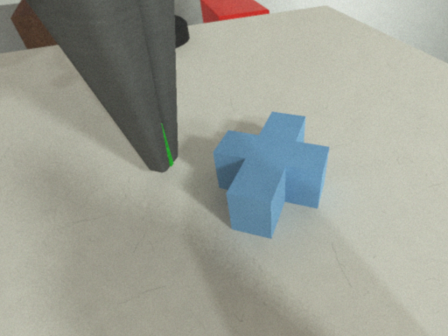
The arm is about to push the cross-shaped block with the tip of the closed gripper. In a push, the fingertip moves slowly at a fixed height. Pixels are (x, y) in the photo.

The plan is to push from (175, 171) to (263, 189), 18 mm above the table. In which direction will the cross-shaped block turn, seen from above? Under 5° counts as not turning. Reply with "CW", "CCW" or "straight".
CCW
